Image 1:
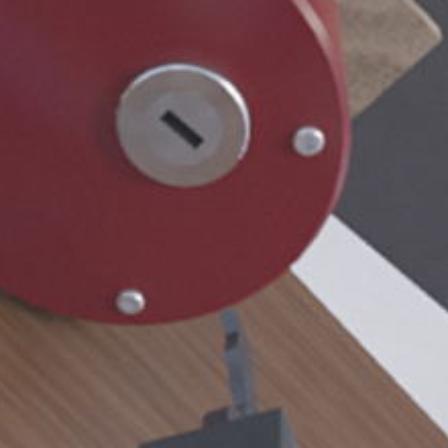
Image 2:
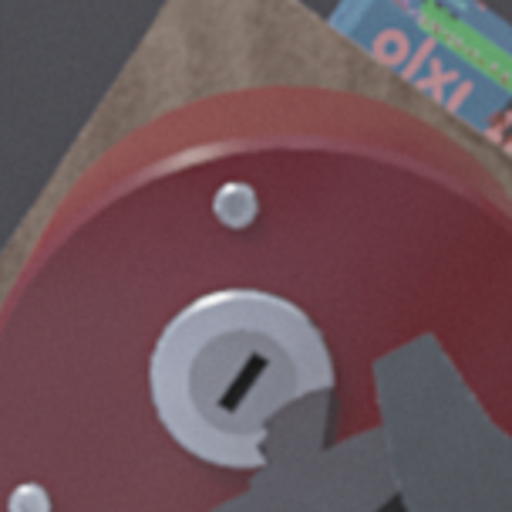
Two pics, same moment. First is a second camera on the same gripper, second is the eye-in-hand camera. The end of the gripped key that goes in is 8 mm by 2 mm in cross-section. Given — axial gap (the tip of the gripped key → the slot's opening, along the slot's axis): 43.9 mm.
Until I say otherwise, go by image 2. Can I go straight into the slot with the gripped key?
No. Tilt the gripped key's rear end 4° to the right and 5° further from the camera, pivoting on its tip. Twist it 27° anticlockwise, as seen from its rear end. Move the gripped key 6.6 mm to the left and 11.3 mm further from the camera. Then slide it straight in.
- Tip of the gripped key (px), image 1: (233, 319)
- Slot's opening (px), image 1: (182, 129)
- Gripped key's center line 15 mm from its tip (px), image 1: (240, 380)
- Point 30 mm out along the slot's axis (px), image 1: (170, 220)
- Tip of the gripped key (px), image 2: (301, 405)
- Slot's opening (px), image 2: (243, 382)
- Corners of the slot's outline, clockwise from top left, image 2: (253, 350), (270, 361), (232, 415), (215, 404)
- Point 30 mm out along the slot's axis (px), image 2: (239, 464)
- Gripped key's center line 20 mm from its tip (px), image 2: (291, 457)
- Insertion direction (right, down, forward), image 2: [-0.05, -0.29, 0.96]
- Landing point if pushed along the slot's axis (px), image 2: (295, 295)
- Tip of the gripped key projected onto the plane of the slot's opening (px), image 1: (240, 172)

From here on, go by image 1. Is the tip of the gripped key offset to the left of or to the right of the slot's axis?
Right
